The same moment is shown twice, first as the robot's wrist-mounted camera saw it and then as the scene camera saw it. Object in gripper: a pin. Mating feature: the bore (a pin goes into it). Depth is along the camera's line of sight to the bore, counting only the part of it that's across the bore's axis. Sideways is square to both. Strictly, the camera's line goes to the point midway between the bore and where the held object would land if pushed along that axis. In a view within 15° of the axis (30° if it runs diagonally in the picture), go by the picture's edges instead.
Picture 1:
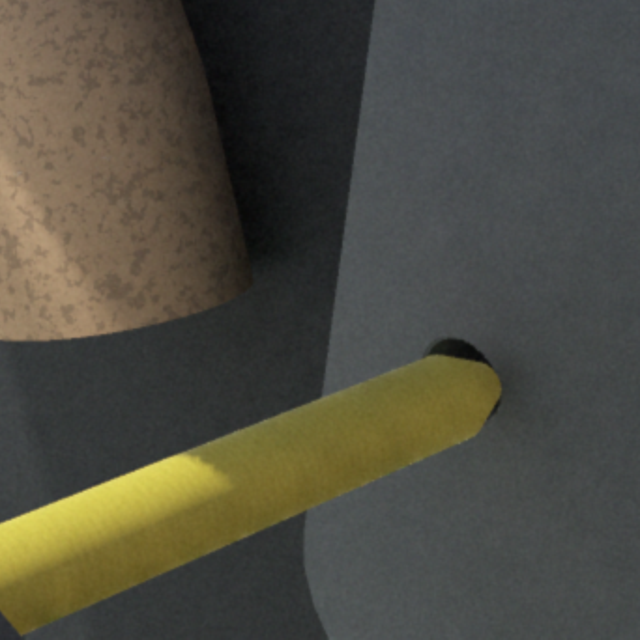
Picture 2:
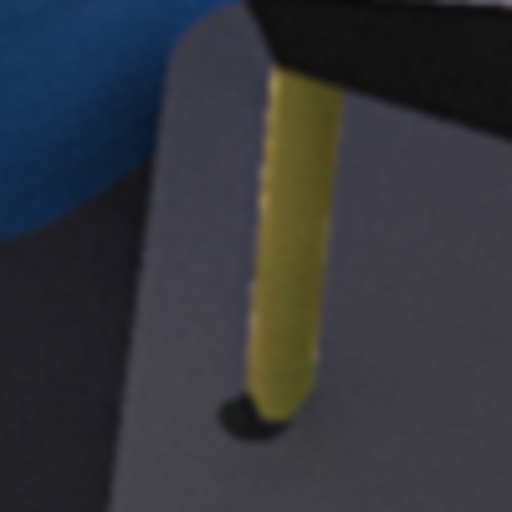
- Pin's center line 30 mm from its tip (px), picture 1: [69, 554]
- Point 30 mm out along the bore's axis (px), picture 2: [284, 114]
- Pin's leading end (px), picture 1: [482, 382]
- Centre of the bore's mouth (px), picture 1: [459, 382]
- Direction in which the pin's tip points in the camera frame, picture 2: [0.04, 0.63, 0.78]
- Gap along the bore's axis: 0.2 mm
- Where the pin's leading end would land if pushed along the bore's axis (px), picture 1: [484, 382]
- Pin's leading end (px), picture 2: [277, 409]
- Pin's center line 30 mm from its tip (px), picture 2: [306, 105]
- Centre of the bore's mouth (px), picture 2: [255, 416]
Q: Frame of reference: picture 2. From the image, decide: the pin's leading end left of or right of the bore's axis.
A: Right
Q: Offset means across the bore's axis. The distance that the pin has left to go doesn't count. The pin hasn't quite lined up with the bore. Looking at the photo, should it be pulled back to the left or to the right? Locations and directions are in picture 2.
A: It should be pulled back to the left.
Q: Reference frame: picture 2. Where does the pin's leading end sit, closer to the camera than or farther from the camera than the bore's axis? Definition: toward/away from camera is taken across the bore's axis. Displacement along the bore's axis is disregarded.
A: Farther
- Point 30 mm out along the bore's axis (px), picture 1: [53, 551]
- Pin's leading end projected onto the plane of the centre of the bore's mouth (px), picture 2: [277, 410]
